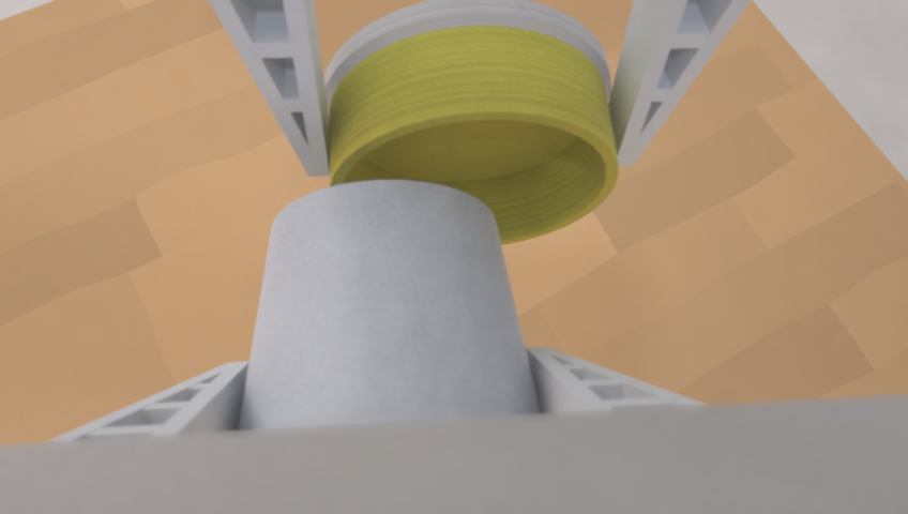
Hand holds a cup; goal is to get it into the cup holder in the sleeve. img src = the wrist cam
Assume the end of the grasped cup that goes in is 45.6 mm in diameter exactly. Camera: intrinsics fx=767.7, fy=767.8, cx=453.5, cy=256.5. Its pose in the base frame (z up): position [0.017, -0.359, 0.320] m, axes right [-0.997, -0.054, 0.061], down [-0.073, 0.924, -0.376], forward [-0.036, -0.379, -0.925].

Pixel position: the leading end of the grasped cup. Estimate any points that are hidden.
(385, 233)

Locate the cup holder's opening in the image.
(474, 192)

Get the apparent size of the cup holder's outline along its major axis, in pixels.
264 px

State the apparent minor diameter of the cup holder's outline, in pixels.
123 px

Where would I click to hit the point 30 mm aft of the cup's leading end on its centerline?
(390, 376)

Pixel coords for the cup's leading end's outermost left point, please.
(274, 239)

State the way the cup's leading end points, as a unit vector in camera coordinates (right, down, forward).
[-0.07, -0.92, 0.38]

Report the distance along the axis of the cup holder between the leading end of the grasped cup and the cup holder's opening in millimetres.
8 mm

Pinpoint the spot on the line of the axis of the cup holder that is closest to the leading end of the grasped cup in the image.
(477, 228)

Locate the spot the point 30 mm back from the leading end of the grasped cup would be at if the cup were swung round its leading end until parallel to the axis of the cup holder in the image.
(390, 376)

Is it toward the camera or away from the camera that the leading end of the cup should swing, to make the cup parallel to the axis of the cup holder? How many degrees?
0°

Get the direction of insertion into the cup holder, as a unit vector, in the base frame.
[0.12, -0.99, -0.01]

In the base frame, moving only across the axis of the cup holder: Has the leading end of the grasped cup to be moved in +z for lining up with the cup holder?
yes

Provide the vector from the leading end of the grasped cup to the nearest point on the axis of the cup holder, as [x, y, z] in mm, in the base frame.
[-18.8, -2.3, 0.8]

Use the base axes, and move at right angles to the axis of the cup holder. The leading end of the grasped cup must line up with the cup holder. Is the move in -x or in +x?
-x

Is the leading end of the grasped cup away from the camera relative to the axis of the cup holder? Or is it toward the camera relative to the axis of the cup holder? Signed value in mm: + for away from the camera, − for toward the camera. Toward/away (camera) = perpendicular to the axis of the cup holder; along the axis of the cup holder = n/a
0
